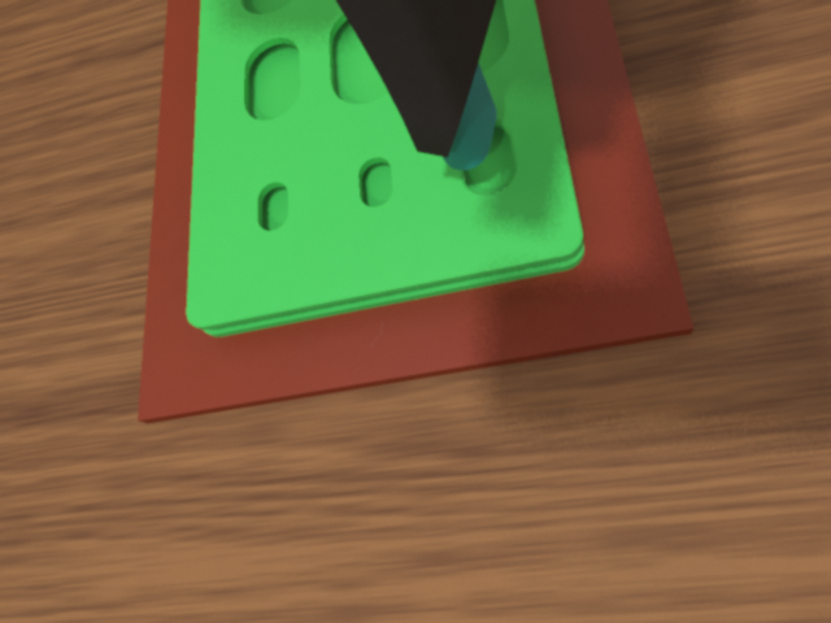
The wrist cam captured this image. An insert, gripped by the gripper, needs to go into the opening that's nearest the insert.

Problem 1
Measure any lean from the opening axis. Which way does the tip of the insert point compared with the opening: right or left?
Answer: Right
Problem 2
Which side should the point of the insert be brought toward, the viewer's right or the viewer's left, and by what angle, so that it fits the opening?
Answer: The viewer's left, 4°
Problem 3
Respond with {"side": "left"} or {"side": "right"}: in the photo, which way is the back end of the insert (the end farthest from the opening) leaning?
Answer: {"side": "left"}
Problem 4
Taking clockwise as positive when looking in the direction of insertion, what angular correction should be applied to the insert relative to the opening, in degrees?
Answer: -19°
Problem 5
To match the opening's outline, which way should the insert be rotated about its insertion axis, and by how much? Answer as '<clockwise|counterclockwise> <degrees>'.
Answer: counterclockwise 19
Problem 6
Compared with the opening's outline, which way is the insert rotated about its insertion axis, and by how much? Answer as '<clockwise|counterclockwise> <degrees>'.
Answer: clockwise 19
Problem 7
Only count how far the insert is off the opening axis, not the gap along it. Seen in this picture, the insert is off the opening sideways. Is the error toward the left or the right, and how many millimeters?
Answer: Toward the left, 2.0 mm
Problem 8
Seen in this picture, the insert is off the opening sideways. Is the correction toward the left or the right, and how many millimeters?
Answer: Toward the right, 2.0 mm
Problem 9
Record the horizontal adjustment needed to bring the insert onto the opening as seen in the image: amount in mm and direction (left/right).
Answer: 2.0 mm right
